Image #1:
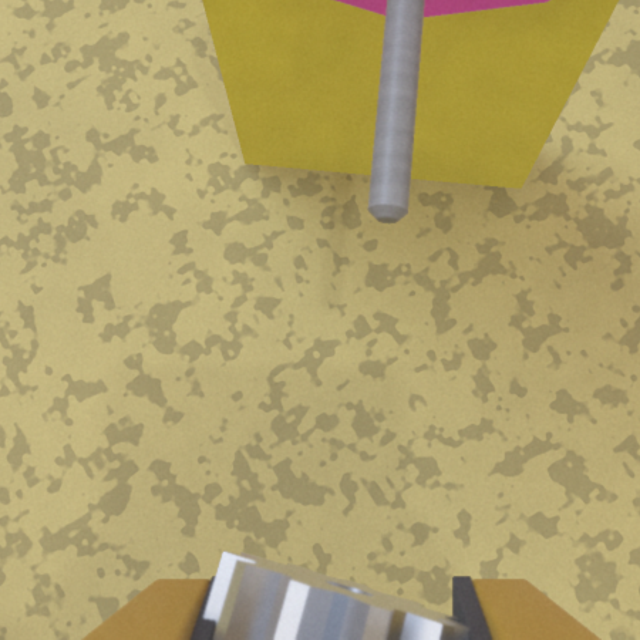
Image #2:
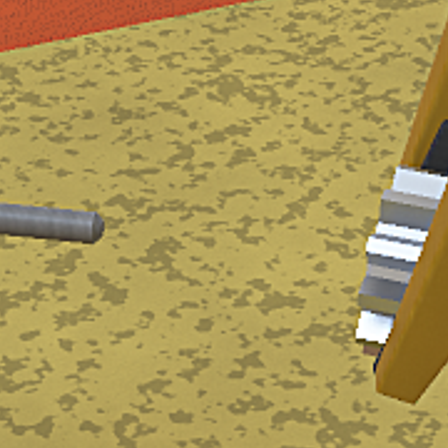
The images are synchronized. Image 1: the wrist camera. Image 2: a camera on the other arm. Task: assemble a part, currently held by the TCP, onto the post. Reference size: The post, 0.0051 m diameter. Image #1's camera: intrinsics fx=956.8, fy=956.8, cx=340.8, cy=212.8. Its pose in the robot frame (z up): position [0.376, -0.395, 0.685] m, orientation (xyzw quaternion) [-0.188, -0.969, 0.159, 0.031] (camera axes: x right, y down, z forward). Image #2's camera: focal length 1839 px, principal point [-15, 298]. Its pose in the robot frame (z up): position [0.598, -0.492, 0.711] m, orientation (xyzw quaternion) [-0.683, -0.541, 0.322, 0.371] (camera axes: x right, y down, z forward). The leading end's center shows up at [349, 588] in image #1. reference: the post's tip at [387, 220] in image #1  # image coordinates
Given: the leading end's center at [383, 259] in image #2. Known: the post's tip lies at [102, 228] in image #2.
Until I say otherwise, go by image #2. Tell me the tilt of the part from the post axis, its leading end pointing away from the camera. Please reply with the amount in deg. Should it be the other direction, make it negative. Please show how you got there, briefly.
If it were straight, the part would be seen about 88° from end-on
It's seen about 79° from end-on
Its rear end leans 88 - 79 = 9° nearer to the camera, so its leading end points further from the camera
=> +9
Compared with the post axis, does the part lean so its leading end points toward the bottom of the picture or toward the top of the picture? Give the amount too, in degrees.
6° up
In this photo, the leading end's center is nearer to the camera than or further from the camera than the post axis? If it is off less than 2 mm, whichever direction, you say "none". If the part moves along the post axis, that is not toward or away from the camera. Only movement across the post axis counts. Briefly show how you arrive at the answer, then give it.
Image #2: leading end at [383, 259], post at [102, 228]
Image #1: leading end at [349, 588], post at [387, 220]
Let g be the gap along the axis, d the offset away from image #2's camera, and s the offset downward in image #2
s ≈ 0.3 mm
In image #2 it looks 42.1 mm out along the axis: 0.98 g + 0.19 d = 42.1
In image #1 it looks -0.7 mm across the axis (right is positive): 0.86 d - 0.51 s = -0.7
Solving: g = 43.1 mm, d = -0.6 mm
=> none
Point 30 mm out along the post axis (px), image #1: [365, 467]
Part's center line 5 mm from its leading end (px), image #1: [336, 635]
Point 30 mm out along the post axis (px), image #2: [296, 248]
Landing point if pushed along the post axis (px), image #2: [101, 231]
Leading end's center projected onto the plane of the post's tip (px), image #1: [381, 219]
